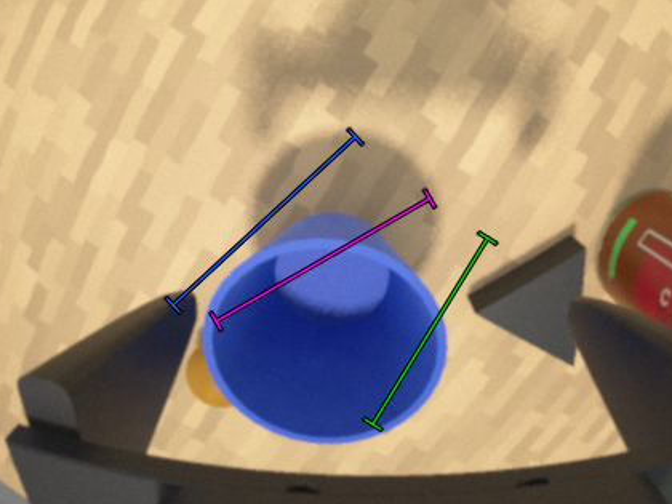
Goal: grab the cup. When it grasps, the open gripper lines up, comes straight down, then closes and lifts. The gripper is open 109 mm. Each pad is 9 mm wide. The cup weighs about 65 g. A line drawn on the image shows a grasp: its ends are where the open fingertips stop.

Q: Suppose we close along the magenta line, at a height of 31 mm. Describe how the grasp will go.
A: It's held firmly, and lifts cleanly.
